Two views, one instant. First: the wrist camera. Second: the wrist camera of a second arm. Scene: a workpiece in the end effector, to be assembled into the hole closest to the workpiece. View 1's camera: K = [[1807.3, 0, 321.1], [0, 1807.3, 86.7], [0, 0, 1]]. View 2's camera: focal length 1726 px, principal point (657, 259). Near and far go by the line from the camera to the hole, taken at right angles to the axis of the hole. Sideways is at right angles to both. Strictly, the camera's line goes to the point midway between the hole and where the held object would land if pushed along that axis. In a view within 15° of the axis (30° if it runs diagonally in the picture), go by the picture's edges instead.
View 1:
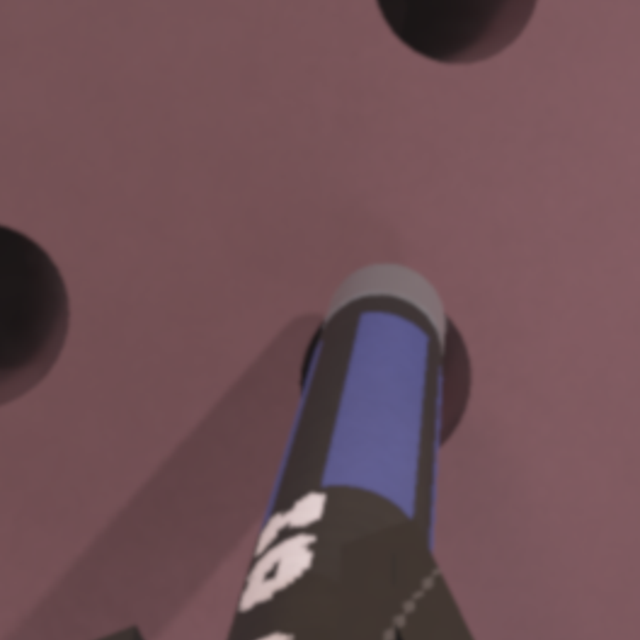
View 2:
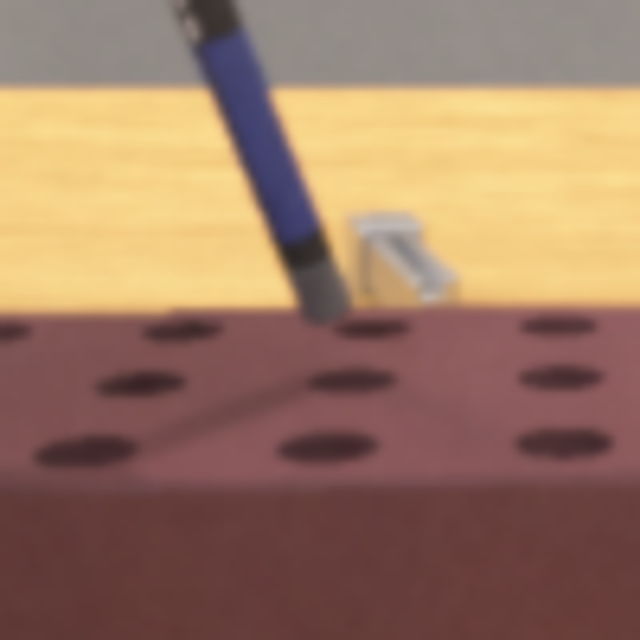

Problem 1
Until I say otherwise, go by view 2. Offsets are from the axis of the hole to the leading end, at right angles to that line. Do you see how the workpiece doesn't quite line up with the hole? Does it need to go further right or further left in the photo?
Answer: It needs to go further right.

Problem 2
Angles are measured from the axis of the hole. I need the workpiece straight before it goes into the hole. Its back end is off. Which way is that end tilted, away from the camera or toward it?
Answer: Toward the camera.

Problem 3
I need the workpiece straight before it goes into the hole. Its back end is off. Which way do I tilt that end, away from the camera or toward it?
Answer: Away from the camera.

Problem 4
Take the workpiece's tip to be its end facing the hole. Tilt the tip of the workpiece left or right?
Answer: Left

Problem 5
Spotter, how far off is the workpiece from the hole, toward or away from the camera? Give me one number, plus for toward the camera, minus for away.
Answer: -6.3 mm
